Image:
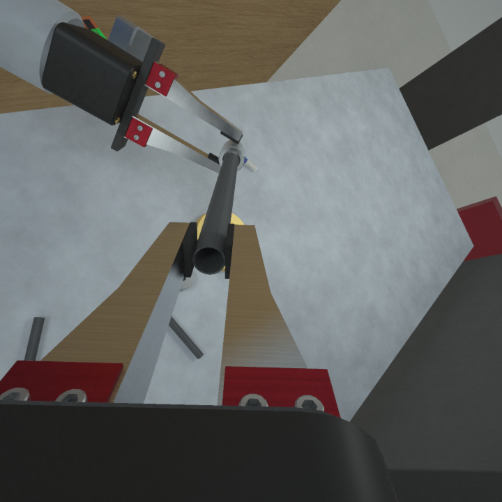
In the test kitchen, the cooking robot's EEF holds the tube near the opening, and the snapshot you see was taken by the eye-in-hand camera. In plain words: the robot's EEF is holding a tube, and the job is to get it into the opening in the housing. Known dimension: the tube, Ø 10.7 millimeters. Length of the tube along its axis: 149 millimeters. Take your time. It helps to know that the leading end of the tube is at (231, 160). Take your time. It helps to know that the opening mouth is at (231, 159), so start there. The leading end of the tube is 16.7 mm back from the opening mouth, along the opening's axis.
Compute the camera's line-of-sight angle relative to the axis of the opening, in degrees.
12 degrees

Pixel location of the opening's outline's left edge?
(222, 159)

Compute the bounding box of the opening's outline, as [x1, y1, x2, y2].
[222, 150, 240, 168]

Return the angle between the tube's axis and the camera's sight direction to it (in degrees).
12 degrees

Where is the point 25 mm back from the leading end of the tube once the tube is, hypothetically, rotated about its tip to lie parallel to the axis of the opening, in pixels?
(229, 168)

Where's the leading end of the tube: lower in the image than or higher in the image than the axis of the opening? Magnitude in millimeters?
Higher, 3.5 mm

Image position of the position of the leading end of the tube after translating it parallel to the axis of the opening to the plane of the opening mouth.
(232, 155)

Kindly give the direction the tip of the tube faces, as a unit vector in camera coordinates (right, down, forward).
[-0.01, -0.47, 0.88]

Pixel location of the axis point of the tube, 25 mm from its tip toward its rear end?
(229, 168)

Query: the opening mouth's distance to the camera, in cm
26.2 cm
